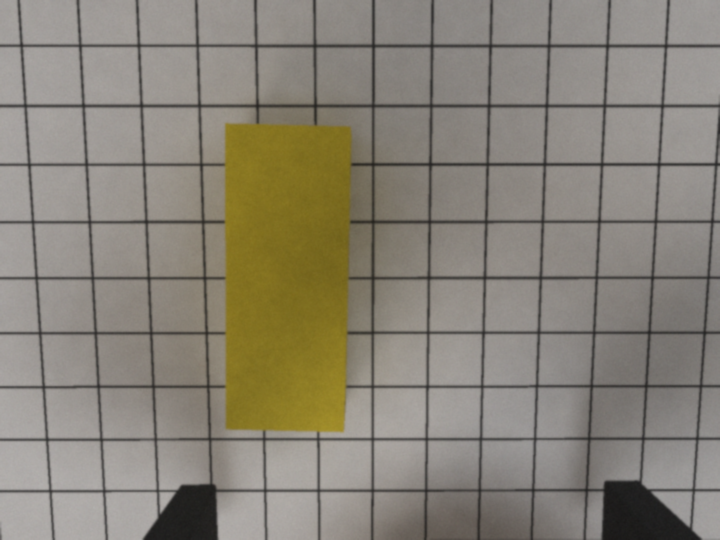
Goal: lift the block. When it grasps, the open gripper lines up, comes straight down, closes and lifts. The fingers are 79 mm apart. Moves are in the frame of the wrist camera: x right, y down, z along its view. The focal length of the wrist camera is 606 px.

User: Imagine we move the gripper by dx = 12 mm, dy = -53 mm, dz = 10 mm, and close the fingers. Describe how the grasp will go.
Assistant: A finger hits the block on the way in.
